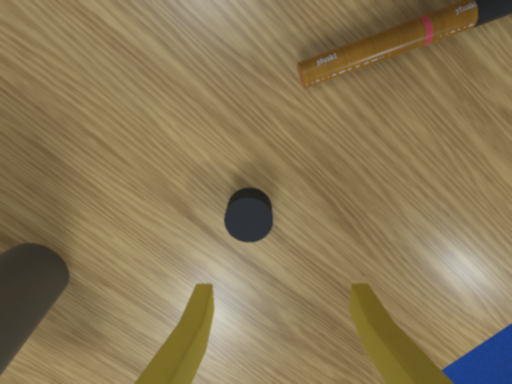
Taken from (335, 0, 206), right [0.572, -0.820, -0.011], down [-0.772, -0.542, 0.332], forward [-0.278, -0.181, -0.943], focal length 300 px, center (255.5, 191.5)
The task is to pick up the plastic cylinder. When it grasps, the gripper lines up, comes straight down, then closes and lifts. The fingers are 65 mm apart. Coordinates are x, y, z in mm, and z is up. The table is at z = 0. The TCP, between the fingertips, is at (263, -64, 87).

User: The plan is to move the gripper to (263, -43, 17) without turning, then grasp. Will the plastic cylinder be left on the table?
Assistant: No.
